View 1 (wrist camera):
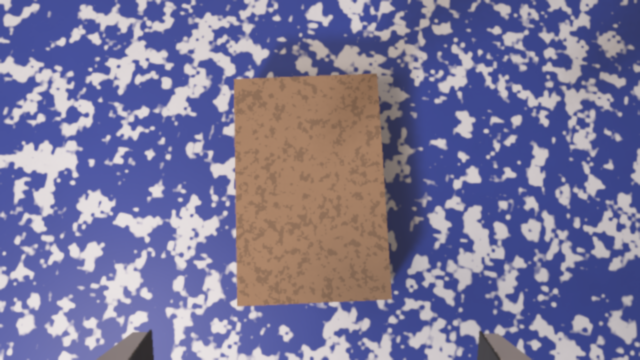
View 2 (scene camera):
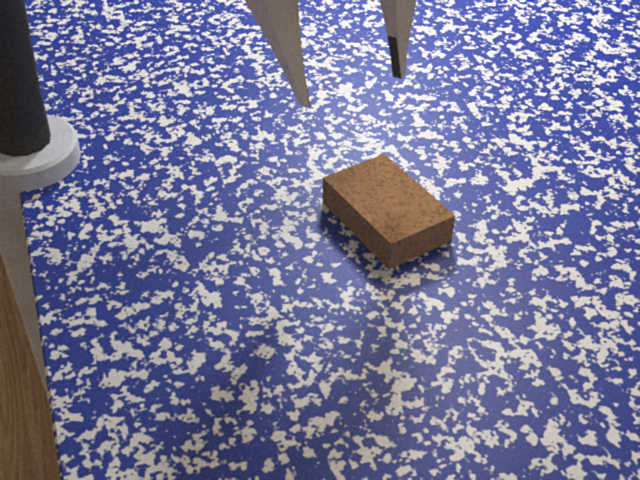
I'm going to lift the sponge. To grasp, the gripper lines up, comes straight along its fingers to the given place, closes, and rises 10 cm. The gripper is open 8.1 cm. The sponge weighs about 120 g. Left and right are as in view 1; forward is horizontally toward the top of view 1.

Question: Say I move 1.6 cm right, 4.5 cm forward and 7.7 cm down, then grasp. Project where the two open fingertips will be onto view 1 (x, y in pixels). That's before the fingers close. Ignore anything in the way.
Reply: (258, 203) and (448, 204)

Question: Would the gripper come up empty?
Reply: Yes

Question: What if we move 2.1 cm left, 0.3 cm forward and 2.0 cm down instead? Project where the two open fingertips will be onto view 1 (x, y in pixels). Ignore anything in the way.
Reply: (103, 327) and (381, 328)

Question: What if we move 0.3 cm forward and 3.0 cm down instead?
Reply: (186, 321) and (444, 322)

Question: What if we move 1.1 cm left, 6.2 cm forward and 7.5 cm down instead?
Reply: (196, 164) and (386, 166)
